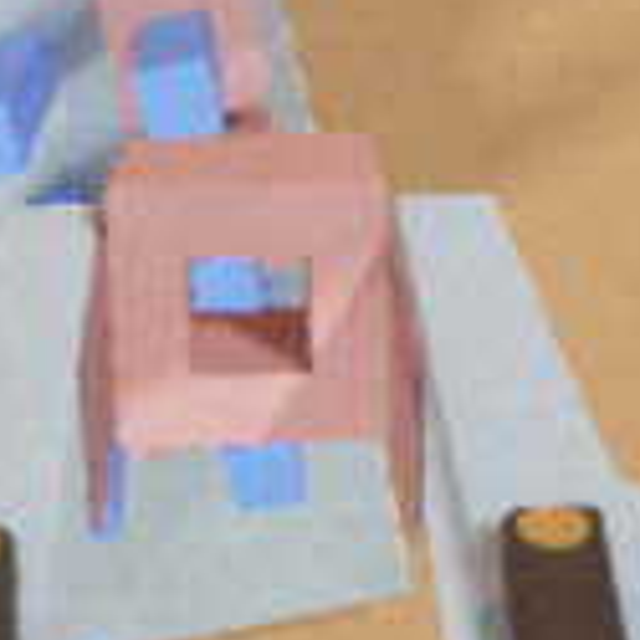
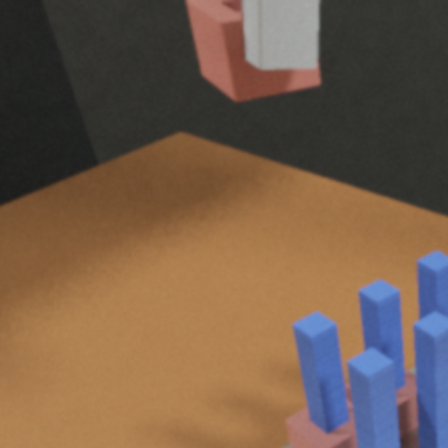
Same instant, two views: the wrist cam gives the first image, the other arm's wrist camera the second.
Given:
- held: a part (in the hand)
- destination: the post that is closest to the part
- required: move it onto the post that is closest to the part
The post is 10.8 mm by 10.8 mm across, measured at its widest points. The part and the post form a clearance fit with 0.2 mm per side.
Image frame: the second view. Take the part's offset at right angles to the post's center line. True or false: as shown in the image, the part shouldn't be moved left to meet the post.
True
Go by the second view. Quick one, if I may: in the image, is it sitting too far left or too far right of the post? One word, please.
left
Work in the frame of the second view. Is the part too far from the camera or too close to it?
Too far from the camera, by 7.8 mm.
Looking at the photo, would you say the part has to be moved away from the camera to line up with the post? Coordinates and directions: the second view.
No
